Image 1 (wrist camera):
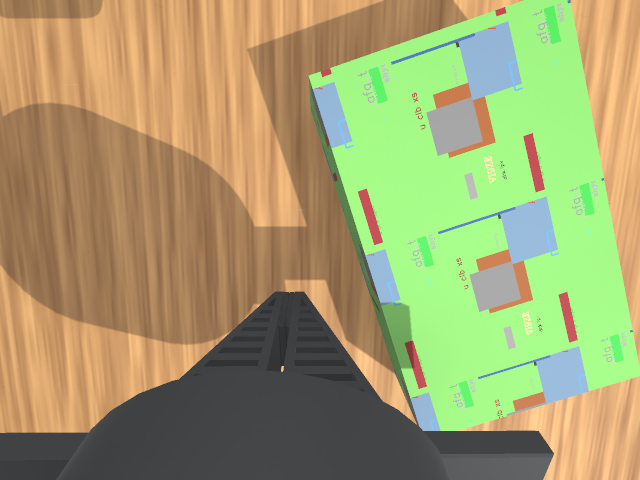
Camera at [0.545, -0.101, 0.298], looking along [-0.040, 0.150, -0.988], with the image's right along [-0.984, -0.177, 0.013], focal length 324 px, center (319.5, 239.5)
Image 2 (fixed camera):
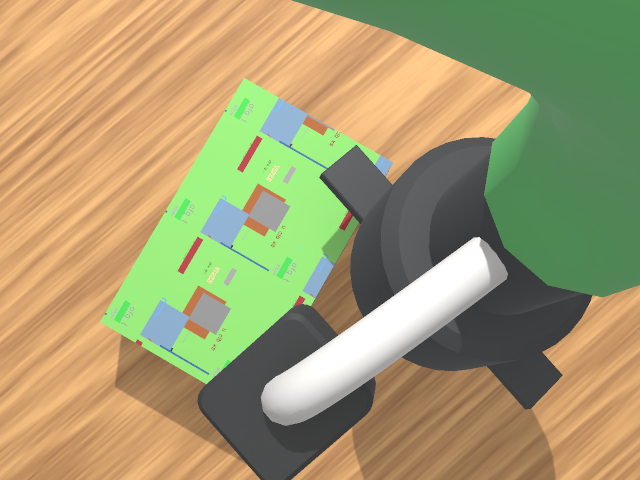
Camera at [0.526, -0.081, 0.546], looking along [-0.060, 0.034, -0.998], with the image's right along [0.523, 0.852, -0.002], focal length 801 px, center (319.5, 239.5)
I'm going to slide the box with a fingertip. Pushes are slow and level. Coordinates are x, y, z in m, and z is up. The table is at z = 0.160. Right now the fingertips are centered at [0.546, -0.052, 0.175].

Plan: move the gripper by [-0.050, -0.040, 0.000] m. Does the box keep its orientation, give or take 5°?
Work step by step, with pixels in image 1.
The push goes from [290, 310] to [434, 233].
In image 1, it goes mostly right.
The center of mass is at [459, 229]. Projected to the push's height, it's at [453, 227].
The push's line passes through the center of mass.
Pushing right, through the center of mass, slides it with almost no turn.
Answer: Yes.
